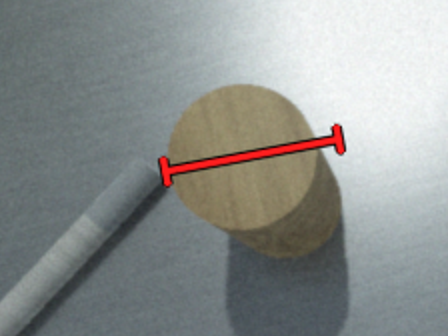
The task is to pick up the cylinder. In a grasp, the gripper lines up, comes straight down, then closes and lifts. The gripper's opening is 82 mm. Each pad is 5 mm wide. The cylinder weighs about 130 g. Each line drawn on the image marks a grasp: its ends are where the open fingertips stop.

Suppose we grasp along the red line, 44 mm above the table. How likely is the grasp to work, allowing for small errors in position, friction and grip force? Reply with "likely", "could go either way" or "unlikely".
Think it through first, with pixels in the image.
Open fingertips: (165, 171) and (338, 139)
Way in: clear.
The fingers overlap it by 31 mm from their tips.
Width at the pads: 58 mm
Once gripped, the pads press on it head-on.
Weight: about 130 g
Center of mass: (266, 182), 12 mm horizontally from the middle of where it's gripped
The pads can hold that.
Answer: likely
